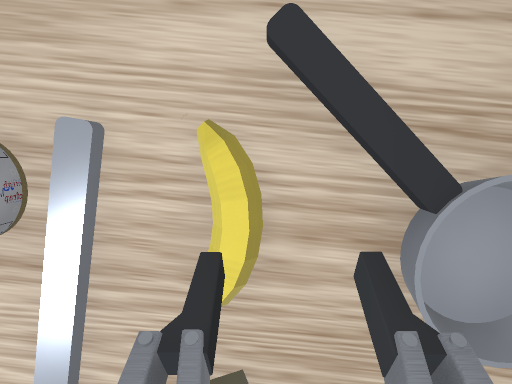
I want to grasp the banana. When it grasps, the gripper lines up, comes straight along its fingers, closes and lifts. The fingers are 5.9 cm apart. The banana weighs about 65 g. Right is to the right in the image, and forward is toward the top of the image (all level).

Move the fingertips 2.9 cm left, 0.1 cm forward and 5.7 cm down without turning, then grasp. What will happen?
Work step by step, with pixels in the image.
Open fingertips: [191, 229] and [284, 228]
Their height above the table: 1.7 cm
Way in: clear.
The fingers overlap it by 1.8 cm from their tips.
Width at the pads: 3.2 cm
Once gripped, the pads press on it about 15° from head-on.
Weight: about 65 g
Center of mass: [228, 223]
The pads can hold that.
Answer: It's held firmly, and lifts cleanly.
